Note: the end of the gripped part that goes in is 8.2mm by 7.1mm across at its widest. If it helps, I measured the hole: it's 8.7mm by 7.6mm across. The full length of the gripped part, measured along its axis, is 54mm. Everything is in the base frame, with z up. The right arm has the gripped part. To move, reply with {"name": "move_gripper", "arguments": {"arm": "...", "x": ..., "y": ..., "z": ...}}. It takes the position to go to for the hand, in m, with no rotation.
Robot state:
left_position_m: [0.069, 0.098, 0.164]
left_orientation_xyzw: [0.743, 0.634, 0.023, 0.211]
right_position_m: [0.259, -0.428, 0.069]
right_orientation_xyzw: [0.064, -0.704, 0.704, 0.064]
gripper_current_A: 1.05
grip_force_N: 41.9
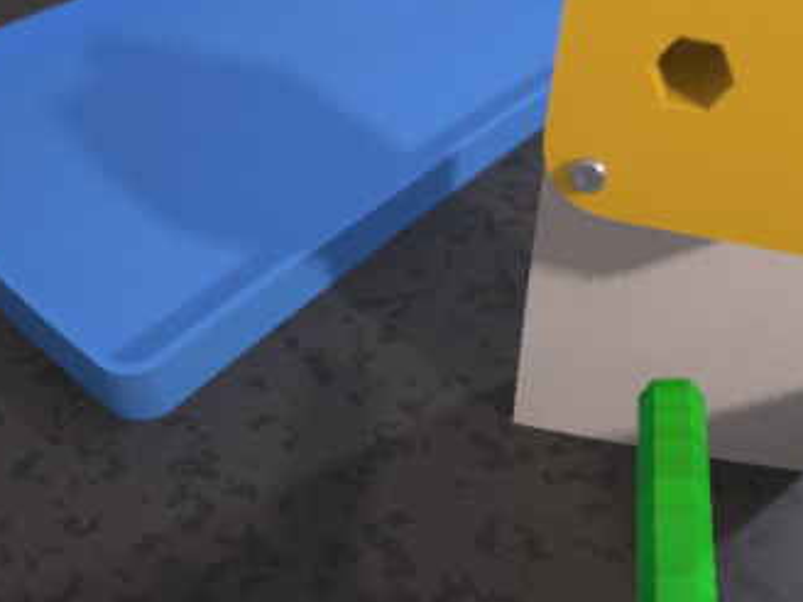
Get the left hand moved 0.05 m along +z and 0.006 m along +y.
{"name": "move_gripper", "arguments": {"arm": "left", "x": 0.069, "y": 0.104, "z": 0.214}}
